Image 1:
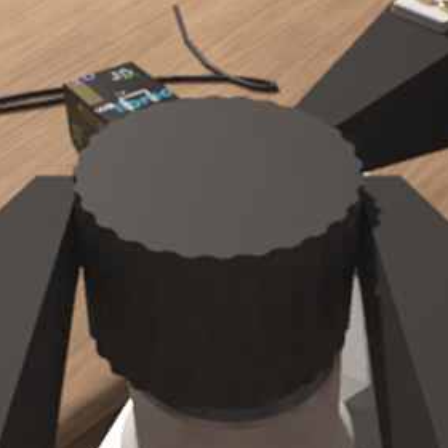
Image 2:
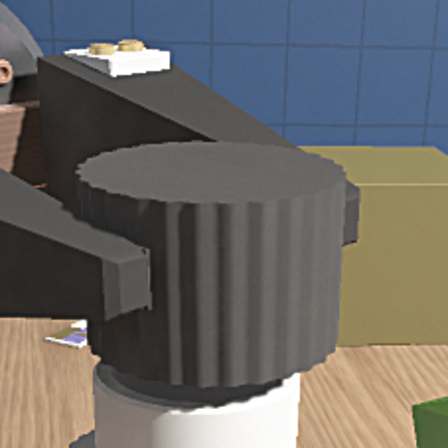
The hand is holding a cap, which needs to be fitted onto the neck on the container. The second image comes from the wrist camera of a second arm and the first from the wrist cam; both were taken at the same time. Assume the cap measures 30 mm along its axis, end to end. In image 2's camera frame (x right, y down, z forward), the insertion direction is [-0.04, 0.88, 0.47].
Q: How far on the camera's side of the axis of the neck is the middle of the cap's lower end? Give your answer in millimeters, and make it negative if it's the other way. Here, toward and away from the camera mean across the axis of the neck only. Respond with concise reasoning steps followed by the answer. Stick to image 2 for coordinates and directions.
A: Image 2: bottom at (213, 337), neck at (196, 368)
Image 1: bottom at (218, 310), neck at (233, 341)
Let g be the gap along the axis, d the offset away from image 2's camera, and s the offset to the right in image 2
s ≈ 2.9 mm
In image 2 it looks 5.7 mm out along the axis: 0.93 g + 0.37 d = 5.7
In image 1 it looks 5.5 mm out along the axis: 0.72 g - 0.5 d + 0.49 s = 5.5
Solving: g = 6.0 mm, d = 0.4 mm
=> -0.4
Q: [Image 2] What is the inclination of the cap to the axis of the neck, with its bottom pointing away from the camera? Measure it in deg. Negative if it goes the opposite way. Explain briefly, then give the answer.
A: If it were straight, the cap would be seen about 70° from end-on
It's seen about 69° from end-on
Its rear end leans 70 - 69 = 1° toward the camera, so its bottom points away from the camera
=> 1
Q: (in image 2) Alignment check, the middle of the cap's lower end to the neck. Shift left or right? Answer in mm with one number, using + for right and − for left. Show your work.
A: Bottom at (213, 337), neck at (196, 368)
Gap along the axis ≈ 6.0 mm
Pushed straight on, it lands at (212, 368)
Its miss has a component of 15.9 px right
Scale that way ≈ 5.5 px/mm
Offset = 15.9 / 5.5 = 2.9 mm
=> -2.9
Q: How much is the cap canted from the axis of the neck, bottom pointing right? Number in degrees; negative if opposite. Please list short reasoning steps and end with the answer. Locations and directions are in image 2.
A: Bottom at (213, 337)
20 mm back along its center line: (212, 226)
If it were straight, that would be at (214, 226)
The difference has a component of 2.6 px left
At about 5.85 px/mm, that's 2.6 / 5.85 = 0.4 mm
Its rear end leans asin(0.4 / 20) = 1° that way, so its bottom points right
=> 1
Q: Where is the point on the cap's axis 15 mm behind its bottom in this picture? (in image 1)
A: (218, 241)
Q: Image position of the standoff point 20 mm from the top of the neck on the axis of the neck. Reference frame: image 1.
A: (230, 252)
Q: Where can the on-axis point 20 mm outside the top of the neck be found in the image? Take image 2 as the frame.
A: (197, 260)
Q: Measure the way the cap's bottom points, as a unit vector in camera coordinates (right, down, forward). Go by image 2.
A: [-0.02, 0.87, 0.49]
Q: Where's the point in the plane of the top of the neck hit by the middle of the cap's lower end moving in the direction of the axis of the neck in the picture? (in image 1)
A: (220, 335)
